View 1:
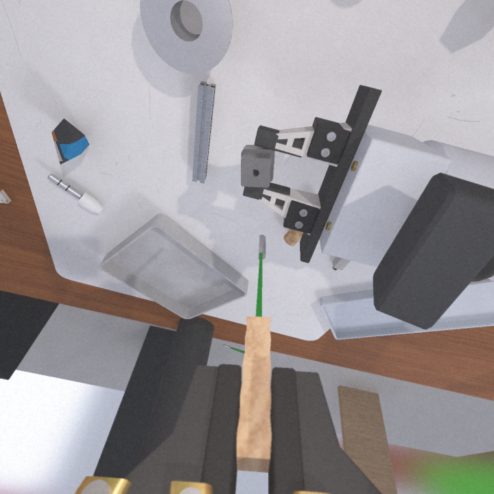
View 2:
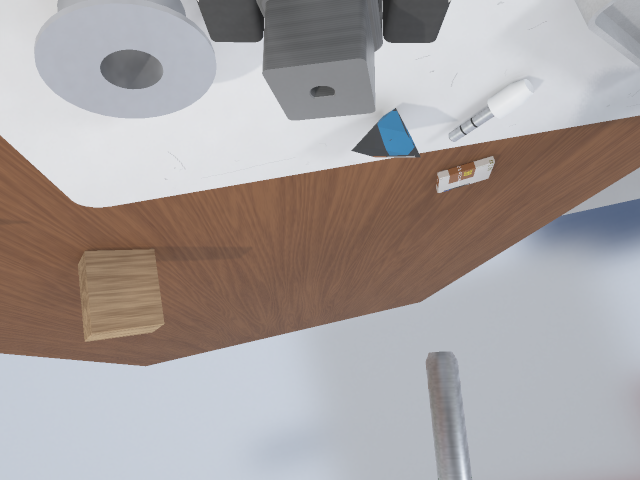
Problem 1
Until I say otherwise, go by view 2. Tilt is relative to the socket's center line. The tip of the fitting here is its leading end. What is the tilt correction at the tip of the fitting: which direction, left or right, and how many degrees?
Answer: Right, 3.2°
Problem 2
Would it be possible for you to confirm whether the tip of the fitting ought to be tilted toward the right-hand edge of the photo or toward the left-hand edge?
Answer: It ought to be tilted toward the right-hand edge.
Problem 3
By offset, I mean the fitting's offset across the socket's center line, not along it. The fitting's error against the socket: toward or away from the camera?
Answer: Toward
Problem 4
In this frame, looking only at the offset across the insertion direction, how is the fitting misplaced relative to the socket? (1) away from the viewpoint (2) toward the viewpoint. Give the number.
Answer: 2
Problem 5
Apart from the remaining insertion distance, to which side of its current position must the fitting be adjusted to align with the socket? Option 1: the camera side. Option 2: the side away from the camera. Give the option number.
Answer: 2
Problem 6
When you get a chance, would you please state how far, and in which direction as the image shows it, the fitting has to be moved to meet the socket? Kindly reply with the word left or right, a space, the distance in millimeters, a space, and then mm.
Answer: left 15.1 mm
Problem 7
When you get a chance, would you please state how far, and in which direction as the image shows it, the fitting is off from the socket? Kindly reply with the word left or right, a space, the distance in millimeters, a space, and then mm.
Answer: right 15.1 mm
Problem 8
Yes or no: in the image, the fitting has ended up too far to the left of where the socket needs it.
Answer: No
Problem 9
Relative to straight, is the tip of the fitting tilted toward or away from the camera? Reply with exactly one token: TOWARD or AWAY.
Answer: AWAY
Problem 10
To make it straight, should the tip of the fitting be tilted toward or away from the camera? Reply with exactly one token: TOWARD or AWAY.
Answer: TOWARD
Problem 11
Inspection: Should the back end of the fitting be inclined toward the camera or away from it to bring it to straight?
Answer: The back end should be inclined 3.2° away from the camera.
